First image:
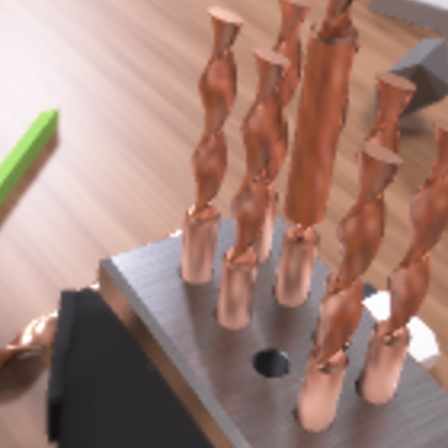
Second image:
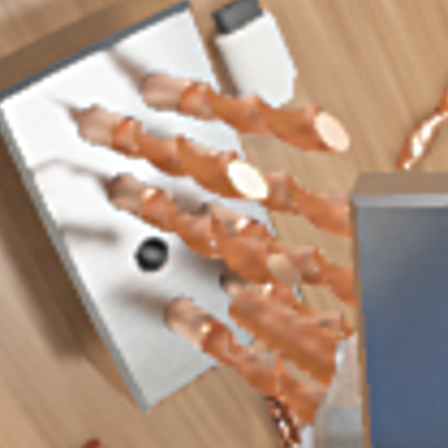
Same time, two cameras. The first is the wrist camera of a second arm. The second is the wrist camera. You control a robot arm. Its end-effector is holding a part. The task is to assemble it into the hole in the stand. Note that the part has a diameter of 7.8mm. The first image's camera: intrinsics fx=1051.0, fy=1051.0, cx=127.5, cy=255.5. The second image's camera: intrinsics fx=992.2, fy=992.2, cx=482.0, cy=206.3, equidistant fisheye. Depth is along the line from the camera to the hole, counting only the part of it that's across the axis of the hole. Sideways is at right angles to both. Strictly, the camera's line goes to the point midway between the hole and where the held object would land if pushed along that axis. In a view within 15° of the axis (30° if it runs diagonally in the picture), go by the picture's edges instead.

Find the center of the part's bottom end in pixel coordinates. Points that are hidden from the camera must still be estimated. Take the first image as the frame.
(303, 215)
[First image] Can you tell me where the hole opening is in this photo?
(271, 362)
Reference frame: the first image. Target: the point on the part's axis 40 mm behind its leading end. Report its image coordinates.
(334, 30)
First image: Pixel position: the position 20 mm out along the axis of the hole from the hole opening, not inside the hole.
(284, 297)
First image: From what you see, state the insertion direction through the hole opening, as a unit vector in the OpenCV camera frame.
[-0.04, 0.73, 0.68]
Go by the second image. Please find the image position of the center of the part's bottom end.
(245, 306)
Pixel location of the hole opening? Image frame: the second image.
(152, 255)
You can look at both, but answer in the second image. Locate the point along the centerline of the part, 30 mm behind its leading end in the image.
(331, 360)
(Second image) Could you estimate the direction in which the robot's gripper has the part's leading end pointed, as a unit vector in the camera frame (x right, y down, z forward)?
[-0.64, -0.21, 0.74]
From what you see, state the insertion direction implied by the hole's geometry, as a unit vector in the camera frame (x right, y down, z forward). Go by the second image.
[-0.66, -0.19, 0.72]
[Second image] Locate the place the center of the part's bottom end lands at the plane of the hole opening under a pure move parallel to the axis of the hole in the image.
(155, 253)
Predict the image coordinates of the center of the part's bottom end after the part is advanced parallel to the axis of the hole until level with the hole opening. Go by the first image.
(274, 361)
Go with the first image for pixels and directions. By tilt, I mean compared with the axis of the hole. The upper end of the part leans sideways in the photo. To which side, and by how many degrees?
Left, 2°
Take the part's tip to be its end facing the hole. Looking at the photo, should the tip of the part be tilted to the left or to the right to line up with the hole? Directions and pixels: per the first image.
To the left.
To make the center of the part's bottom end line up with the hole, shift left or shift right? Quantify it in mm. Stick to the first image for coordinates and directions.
0 mm
